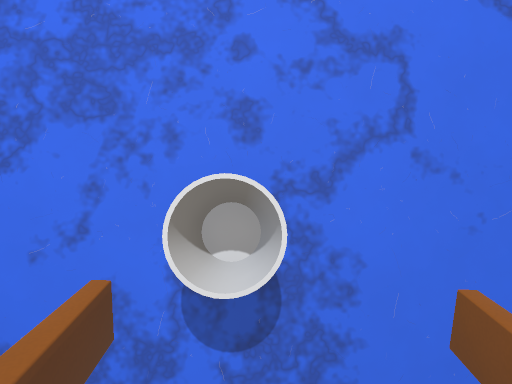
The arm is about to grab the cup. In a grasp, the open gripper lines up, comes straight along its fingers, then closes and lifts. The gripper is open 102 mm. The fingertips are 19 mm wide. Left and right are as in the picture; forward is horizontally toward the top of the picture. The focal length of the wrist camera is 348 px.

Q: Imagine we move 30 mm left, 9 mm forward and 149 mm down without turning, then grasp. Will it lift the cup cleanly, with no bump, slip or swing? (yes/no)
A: yes

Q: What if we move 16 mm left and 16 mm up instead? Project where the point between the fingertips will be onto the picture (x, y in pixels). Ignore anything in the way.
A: (226, 332)

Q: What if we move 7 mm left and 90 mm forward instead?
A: (259, 25)
